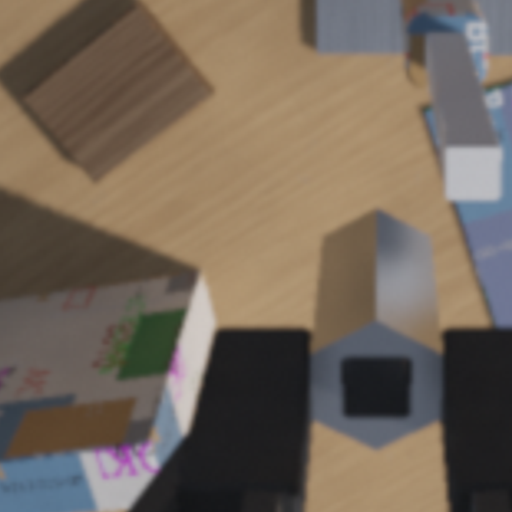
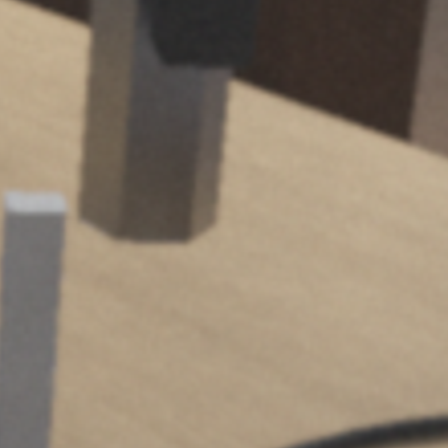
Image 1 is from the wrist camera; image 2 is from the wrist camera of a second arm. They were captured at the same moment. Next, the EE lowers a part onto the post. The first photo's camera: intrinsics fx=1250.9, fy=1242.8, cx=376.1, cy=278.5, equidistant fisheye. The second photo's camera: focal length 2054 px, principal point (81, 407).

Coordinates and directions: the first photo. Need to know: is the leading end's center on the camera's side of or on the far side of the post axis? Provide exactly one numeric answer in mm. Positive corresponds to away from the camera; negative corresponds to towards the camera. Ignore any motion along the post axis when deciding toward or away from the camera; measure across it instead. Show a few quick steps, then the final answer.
The first photo: leading end at (376, 263), post at (473, 173)
The second photo: leading end at (146, 224), post at (35, 202)
Let g be the gap along the axis, d the offset away from the first photo's camera, and s the offset to the right in the first photo
s ≈ -12.1 mm
In the first photo it looks 7.9 mm out along the axis: 0.34 g + 0.93 d + 0.12 s = 7.9
In the second photo it looks -1.6 mm out along the axis: 0.95 g + 0.06 d + 0.3 s = -1.6
Solving: g = 1.5 mm, d = 9.5 mm
Answer: 9.5

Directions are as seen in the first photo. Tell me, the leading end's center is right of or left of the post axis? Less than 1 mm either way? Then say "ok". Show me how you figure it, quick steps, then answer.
Leading end at (376, 263), post at (473, 173)
Gap along the axis ≈ 1.7 mm
Pushed straight on, it lands at (376, 258)
Its miss has a component of 104.4 px left
Scale that way ≈ 8.62 px/mm
Offset = 104.4 / 8.62 = 12.1 mm
Answer: Left
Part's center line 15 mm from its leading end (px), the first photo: (376, 320)
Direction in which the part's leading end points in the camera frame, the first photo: [0.00, -0.41, 0.91]
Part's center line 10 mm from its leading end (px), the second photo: (154, 129)
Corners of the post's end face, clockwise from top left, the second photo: (4, 191), (62, 194), (67, 212), (7, 210)
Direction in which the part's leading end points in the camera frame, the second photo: [-0.07, 0.91, 0.40]
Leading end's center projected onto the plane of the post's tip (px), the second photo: (145, 240)

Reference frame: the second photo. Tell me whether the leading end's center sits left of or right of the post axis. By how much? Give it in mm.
11.7 mm right

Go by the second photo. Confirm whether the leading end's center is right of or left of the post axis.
Right
